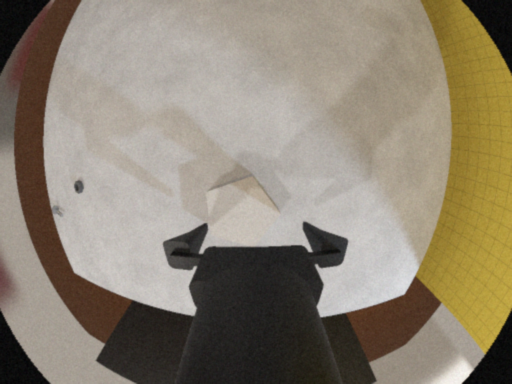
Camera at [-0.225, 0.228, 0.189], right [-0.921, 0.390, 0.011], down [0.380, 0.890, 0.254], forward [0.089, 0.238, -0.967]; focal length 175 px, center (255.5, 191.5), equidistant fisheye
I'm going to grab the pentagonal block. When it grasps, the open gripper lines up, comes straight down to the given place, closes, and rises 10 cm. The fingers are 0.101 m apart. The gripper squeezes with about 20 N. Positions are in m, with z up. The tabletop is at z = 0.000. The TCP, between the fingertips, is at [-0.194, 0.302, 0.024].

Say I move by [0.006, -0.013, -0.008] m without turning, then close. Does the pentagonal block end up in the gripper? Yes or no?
Yes
